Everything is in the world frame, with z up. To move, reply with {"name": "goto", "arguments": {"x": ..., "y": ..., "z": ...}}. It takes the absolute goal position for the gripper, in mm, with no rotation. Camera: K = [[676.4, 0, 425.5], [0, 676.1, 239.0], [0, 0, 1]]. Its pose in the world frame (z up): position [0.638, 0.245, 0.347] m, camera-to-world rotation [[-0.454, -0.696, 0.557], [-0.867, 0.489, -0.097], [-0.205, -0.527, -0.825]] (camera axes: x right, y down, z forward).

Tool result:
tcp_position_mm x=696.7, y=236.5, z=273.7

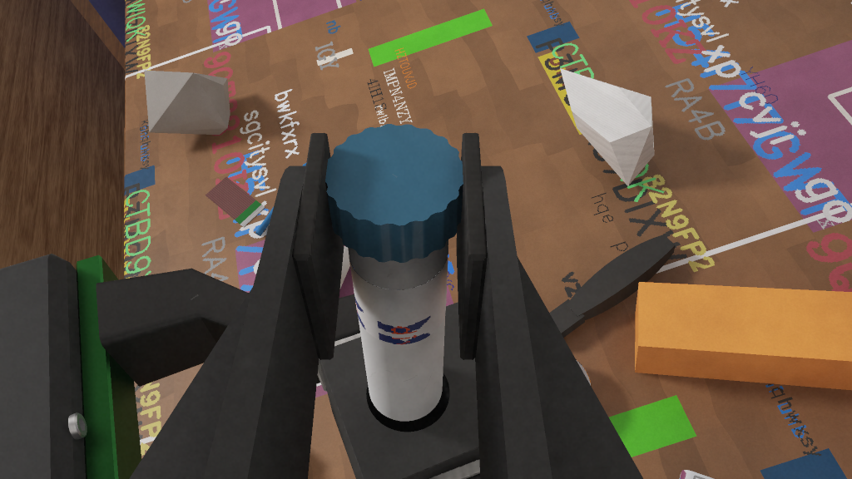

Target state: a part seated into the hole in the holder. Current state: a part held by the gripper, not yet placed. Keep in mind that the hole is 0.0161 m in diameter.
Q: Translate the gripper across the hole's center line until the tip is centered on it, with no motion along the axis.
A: {"name": "goto", "arguments": {"x": 695.9, "y": 236.4, "z": 273.7}}
